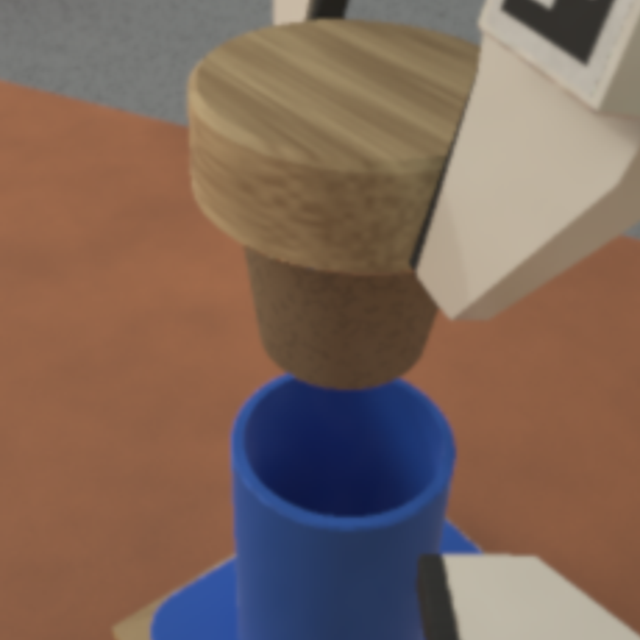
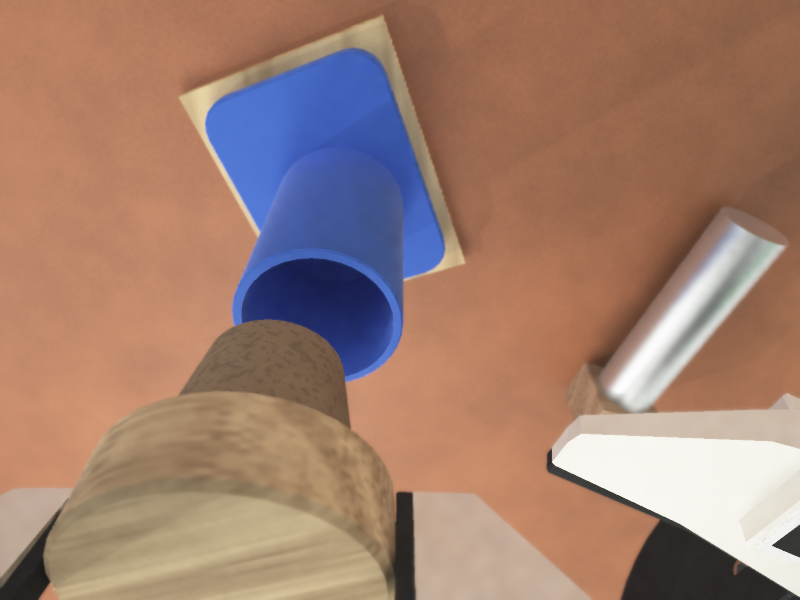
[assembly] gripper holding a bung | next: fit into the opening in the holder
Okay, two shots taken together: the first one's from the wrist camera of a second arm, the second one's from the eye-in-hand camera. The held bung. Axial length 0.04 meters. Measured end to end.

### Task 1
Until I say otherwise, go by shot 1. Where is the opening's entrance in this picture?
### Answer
(343, 437)

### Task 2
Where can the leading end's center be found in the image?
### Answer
(342, 331)

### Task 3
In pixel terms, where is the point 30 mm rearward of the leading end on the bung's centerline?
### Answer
(357, 150)

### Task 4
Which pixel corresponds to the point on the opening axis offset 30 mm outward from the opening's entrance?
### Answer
(354, 278)

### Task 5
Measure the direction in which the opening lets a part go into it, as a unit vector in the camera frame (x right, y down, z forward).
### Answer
[-0.02, 0.81, 0.58]

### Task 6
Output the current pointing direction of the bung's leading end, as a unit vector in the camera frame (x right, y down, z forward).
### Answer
[-0.04, 0.80, 0.60]

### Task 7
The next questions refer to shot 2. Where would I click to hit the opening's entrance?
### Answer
(317, 323)

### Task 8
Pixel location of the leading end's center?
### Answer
(275, 374)

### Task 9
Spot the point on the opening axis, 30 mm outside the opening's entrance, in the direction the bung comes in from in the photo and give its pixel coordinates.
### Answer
(295, 437)

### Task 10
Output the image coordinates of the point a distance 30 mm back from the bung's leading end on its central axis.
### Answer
(240, 524)

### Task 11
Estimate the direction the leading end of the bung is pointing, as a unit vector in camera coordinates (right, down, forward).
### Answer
[-0.01, -0.58, 0.81]

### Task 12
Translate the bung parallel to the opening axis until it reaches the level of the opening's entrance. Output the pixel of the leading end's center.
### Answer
(290, 319)

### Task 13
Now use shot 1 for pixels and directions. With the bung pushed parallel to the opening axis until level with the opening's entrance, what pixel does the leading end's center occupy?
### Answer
(337, 411)

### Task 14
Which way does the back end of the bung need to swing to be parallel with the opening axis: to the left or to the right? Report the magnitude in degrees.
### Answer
Left, 1°

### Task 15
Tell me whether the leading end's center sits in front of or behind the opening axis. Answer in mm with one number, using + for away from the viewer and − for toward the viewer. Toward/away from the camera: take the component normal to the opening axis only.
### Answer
5.4

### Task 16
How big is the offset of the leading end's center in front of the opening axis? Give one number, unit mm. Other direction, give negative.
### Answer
-5.4

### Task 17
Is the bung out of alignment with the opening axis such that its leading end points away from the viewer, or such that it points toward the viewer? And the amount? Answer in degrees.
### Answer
Away, 1°

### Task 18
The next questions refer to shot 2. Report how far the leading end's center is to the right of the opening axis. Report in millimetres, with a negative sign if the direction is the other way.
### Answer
-5.5
